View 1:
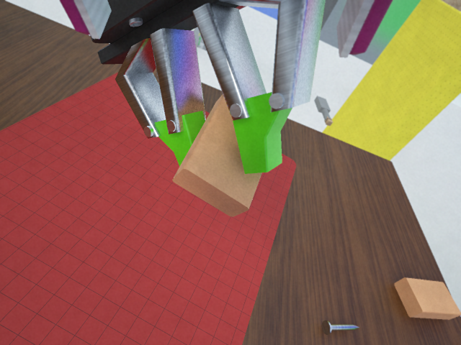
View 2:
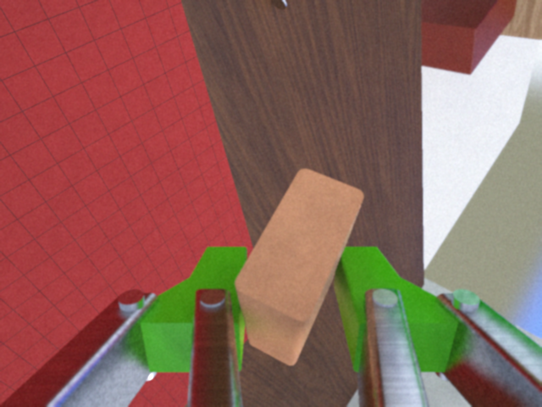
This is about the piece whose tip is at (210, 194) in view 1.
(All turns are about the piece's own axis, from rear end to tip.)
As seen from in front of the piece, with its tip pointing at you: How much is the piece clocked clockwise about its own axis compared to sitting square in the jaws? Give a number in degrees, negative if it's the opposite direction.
-27
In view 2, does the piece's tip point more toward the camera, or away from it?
Away
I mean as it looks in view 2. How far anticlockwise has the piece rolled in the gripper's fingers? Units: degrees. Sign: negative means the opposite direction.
-27
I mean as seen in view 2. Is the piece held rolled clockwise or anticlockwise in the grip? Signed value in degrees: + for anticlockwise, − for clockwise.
-27
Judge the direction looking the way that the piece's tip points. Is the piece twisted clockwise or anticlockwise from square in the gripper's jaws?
Clockwise
